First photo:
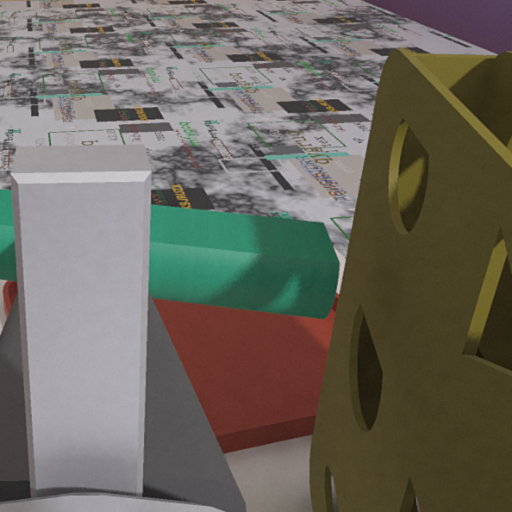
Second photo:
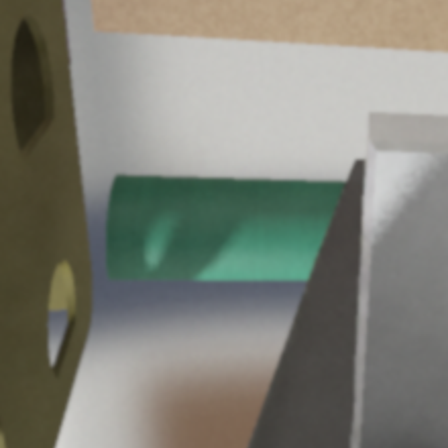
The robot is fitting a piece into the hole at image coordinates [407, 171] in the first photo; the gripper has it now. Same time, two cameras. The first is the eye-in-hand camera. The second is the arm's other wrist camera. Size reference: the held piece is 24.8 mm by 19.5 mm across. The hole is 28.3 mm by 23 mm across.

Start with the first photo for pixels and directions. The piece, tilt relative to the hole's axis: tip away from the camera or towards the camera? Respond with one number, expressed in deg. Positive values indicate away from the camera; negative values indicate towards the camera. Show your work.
Tip at (325, 267)
50 mm back along its center line: (119, 244)
If it were straight, that would be at (119, 250)
The difference has a component of 1.2 px towards the camera
At about 0.5 px/mm, that's 1.2 / 0.5 = 2.4 mm
Its rear end leans asin(2.4 / 50) = 3° that way, so its tip points away from the camera
Answer: 3

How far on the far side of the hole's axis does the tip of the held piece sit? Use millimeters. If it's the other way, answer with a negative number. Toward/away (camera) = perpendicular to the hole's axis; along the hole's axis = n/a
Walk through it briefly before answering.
The first photo: tip at (325, 267), hole at (407, 171)
The second photo: tip at (115, 228), hole at (63, 319)
Let g be the gap along the axis, d the offset away from the first photo's camera, and s the offset downward in the first photo
s ≈ 23.5 mm
In the first photo it looks 15.7 mm out along the axis: 0.96 g + 0.28 d - 0.02 s = 15.7
In the second photo it looks -19.4 mm across the axis (down is positive): -0.87 d - 0.49 s = -19.4
Solving: g = 14.2 mm, d = 9.1 mm
Answer: 9.1

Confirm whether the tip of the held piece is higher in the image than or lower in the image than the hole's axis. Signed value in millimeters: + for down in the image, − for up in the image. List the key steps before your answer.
Tip at (325, 267), hole at (407, 171)
Gap along the axis ≈ 14.3 mm
Pushed straight in, it lands at (388, 272)
Its miss has a component of 101.8 px down in the image
Scale that way ≈ 4.34 px/mm
Offset = 101.8 / 4.34 = 23.5 mm
Answer: 23.5

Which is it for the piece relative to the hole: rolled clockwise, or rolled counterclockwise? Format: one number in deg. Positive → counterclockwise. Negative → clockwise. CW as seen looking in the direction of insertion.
3

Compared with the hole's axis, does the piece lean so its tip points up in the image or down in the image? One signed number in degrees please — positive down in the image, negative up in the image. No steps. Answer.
2
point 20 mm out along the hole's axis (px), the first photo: (313, 166)
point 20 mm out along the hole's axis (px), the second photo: (149, 313)
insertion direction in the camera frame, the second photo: [-0.98, 0.03, -0.19]
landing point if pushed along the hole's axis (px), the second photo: (48, 231)
